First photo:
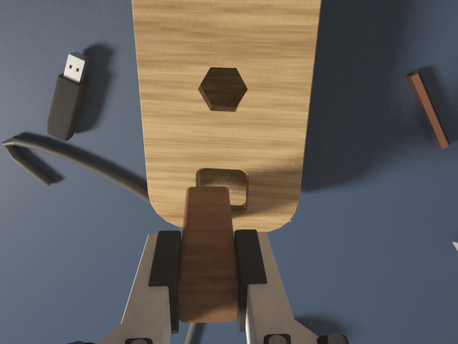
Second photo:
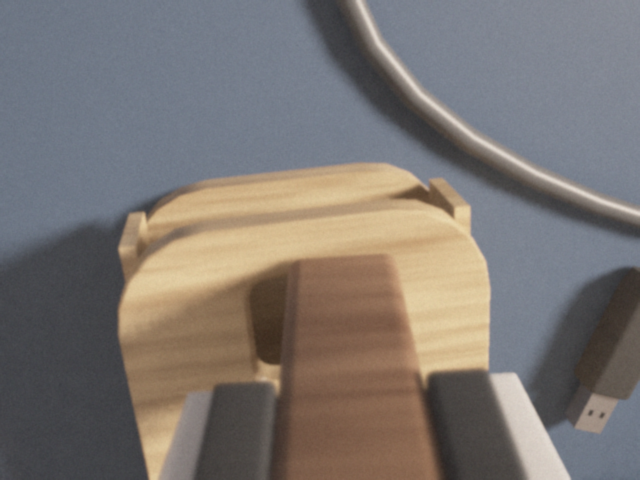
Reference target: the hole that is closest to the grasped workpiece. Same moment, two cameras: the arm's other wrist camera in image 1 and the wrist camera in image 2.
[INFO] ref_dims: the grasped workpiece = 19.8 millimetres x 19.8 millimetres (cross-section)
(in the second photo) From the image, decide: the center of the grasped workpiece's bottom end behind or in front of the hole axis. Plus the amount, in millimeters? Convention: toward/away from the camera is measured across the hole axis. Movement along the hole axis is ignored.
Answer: 4.8 mm in front
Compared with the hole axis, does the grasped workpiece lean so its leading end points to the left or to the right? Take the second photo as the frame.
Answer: right
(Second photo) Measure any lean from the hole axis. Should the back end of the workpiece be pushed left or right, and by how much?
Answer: Right, 8°
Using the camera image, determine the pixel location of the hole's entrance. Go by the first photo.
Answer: [222, 191]
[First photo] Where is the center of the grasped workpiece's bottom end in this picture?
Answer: [207, 205]
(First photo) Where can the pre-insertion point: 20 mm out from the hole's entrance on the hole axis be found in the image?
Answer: [217, 214]
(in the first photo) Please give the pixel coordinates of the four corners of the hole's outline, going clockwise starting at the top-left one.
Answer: [197, 168], [247, 171], [245, 213], [198, 210]
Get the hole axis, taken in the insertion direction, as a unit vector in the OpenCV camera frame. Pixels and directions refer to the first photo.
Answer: [0.09, -0.45, 0.89]
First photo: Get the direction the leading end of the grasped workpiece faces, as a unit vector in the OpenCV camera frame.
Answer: [-0.05, -0.44, 0.90]
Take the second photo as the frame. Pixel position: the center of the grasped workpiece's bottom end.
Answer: [345, 303]
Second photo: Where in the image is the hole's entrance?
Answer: [311, 329]
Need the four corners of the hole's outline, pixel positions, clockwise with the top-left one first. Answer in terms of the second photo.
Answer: [246, 284], [366, 269], [371, 370], [259, 386]
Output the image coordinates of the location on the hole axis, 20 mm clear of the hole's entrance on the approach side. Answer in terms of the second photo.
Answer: [326, 387]
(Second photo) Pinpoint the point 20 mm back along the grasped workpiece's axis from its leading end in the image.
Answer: [349, 363]
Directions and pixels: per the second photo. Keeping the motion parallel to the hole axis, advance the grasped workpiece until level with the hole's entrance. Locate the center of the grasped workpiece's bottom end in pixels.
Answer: [342, 296]
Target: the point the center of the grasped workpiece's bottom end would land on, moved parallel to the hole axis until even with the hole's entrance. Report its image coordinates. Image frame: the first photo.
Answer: [208, 201]
